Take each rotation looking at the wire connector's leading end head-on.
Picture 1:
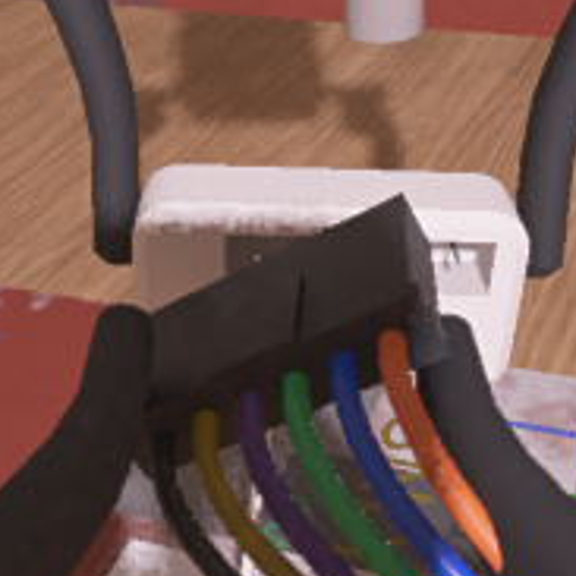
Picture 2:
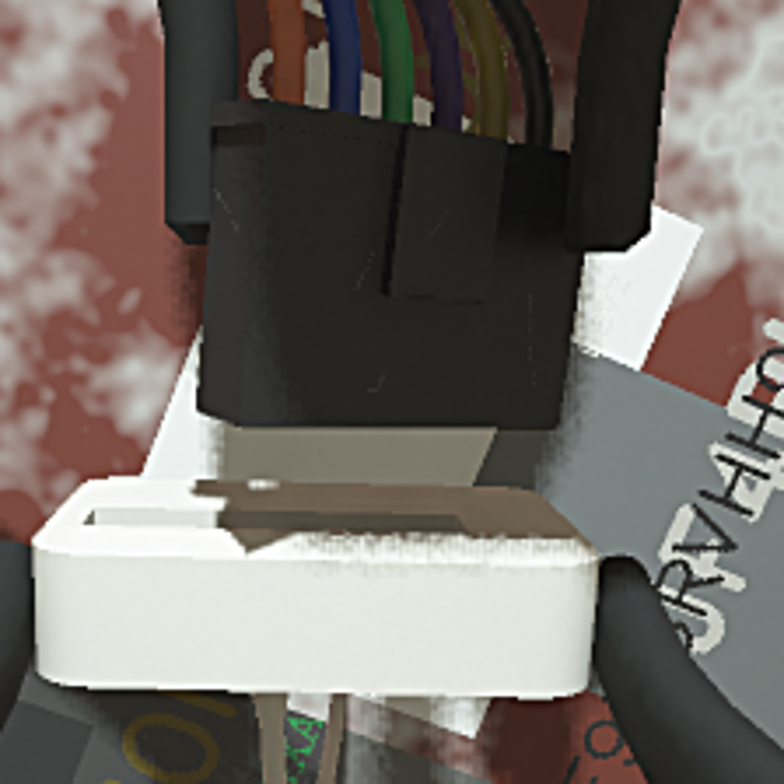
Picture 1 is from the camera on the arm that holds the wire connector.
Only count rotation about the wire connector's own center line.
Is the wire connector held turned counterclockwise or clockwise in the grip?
clockwise
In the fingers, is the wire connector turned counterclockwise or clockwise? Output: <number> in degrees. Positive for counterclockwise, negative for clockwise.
-32
